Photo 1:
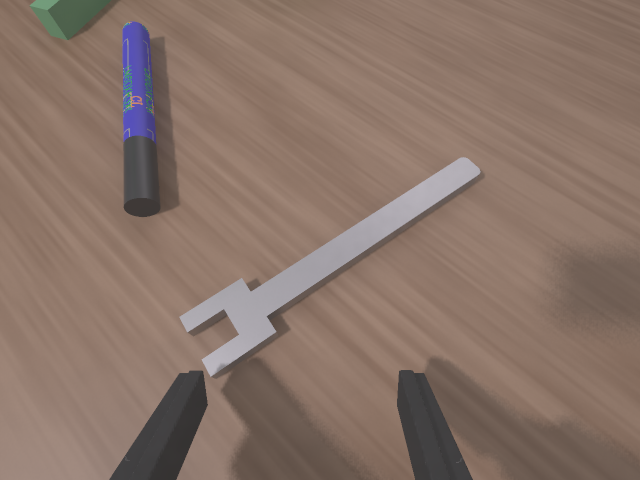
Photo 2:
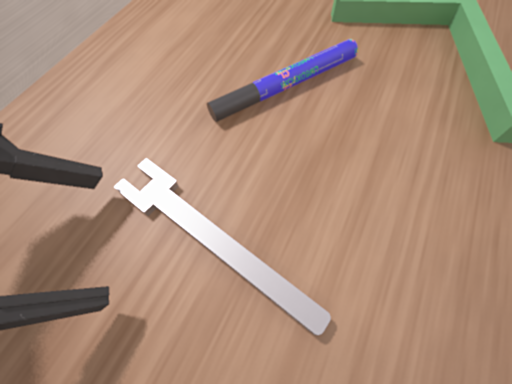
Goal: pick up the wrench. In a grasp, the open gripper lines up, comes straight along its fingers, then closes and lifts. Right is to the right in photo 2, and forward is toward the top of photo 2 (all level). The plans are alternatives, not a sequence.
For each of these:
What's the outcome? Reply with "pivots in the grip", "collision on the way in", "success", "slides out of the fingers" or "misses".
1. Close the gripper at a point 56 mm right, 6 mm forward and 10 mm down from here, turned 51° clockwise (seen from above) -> success
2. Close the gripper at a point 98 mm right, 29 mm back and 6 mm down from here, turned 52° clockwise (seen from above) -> slides out of the fingers
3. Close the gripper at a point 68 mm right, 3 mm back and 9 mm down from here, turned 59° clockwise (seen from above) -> success
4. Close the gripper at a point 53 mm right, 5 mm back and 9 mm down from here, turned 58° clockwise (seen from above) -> success
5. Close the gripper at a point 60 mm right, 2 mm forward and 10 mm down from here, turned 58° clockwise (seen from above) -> success
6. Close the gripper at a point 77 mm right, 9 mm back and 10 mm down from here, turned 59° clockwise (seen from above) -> success
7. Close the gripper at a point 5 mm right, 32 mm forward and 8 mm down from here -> slides out of the fingers
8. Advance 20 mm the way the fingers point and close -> collision on the way in
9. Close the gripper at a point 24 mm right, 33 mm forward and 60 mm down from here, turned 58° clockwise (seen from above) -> collision on the way in
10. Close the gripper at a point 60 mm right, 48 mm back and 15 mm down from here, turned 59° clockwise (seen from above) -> collision on the way in
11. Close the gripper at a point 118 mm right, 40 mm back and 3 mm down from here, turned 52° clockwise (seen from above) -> misses
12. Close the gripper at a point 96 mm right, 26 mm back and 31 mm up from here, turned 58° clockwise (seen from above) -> misses
